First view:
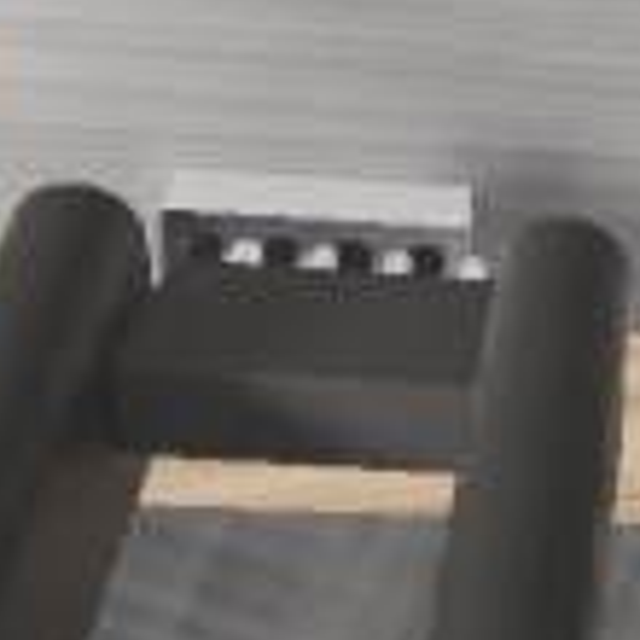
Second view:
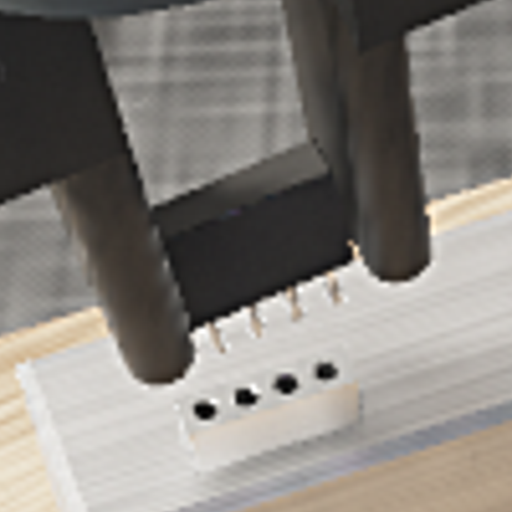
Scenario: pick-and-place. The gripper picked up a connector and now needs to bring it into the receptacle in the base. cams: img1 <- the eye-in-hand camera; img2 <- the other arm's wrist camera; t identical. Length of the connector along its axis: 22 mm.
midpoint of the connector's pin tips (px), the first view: (361, 262)
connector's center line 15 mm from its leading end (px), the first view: (319, 365)
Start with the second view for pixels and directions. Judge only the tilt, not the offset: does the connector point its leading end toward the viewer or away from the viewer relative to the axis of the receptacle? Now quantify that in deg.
2° away
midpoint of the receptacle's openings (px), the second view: (266, 389)
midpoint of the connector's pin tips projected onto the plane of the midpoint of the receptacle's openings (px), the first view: (367, 221)
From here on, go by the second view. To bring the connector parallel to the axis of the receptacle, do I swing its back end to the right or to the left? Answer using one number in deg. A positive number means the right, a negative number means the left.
+6
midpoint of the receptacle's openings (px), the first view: (316, 259)
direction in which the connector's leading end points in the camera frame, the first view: [-0.04, -0.36, 0.93]
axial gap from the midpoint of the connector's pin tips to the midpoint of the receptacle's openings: 6.9 mm
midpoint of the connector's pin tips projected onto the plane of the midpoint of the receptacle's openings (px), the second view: (284, 363)
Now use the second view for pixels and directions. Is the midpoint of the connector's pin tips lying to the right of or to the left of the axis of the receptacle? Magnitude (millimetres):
2.7 mm right
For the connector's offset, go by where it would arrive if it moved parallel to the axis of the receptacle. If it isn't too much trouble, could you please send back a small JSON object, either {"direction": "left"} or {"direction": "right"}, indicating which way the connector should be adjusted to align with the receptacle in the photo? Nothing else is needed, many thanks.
{"direction": "left"}
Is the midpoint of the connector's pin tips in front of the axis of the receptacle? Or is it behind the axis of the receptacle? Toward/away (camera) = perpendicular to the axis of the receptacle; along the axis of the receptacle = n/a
behind
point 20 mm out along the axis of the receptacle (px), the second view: (244, 269)
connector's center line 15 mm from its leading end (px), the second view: (249, 236)
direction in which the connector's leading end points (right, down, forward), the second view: [0.16, 0.55, 0.82]
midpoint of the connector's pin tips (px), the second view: (277, 323)
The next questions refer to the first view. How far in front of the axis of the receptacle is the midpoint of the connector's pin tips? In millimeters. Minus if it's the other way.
+3.6
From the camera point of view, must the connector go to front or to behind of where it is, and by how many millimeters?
To behind, 3.6 mm
